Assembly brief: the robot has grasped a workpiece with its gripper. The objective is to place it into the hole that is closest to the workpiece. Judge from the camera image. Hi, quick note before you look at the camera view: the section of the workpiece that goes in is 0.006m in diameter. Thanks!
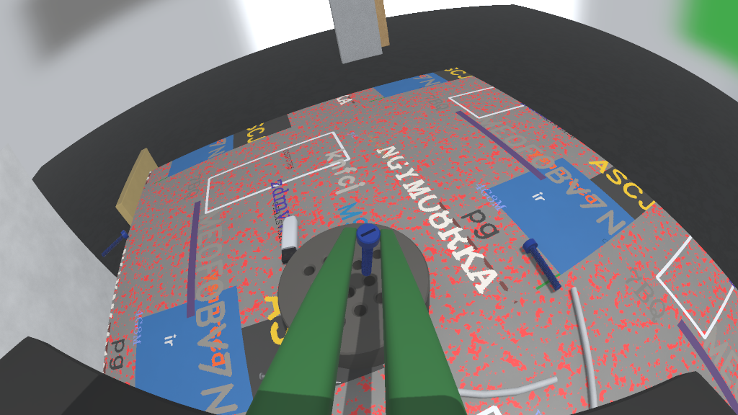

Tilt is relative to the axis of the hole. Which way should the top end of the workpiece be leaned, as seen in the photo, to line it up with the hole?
Left
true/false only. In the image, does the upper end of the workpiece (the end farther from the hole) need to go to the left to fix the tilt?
true
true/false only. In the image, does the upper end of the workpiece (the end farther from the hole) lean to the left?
false
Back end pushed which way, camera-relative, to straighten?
Away from the camera.
